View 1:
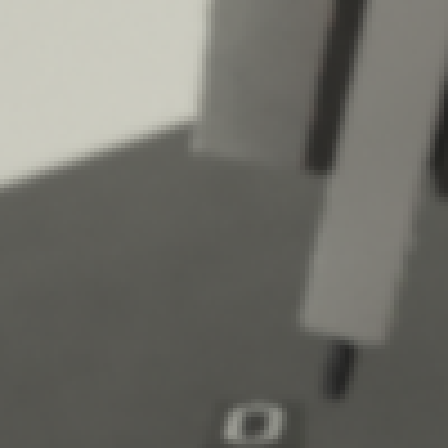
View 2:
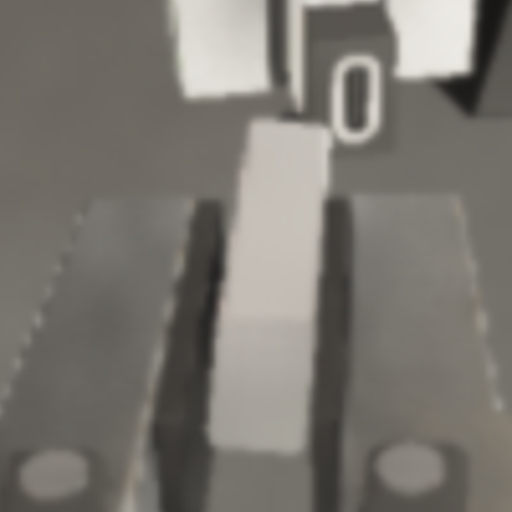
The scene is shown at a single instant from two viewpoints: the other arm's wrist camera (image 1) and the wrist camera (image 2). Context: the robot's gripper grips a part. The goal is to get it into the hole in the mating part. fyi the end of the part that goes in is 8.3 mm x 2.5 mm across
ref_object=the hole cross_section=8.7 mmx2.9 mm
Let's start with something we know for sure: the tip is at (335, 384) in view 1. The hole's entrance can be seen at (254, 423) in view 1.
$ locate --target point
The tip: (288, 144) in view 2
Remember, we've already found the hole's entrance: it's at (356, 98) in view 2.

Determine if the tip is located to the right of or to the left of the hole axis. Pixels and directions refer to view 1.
Right
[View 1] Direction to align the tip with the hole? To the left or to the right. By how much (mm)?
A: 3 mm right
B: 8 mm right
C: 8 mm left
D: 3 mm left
C
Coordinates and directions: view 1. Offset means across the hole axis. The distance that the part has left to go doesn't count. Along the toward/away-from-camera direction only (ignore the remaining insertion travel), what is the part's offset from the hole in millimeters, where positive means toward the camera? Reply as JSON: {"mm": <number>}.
{"mm": -3}
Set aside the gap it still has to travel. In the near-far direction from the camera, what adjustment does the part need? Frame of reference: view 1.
Move it nearer the camera.
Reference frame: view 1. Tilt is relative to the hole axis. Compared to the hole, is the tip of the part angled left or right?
Left.
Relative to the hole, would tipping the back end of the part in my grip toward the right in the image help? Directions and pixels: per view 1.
No
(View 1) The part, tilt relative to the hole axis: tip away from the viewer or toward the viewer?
Away
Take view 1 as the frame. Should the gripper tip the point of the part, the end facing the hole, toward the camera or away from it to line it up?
Toward the camera
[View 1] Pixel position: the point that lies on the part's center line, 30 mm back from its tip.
(400, 82)
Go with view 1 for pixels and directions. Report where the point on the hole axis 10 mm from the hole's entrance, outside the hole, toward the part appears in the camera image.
(251, 322)
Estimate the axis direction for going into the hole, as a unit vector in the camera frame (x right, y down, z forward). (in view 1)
[0.00, 0.96, 0.28]
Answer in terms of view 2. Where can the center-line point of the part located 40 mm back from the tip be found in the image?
(262, 377)
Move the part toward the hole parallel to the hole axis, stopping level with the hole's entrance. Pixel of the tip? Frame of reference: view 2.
(283, 129)
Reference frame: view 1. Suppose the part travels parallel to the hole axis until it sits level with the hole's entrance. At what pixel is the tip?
(336, 413)
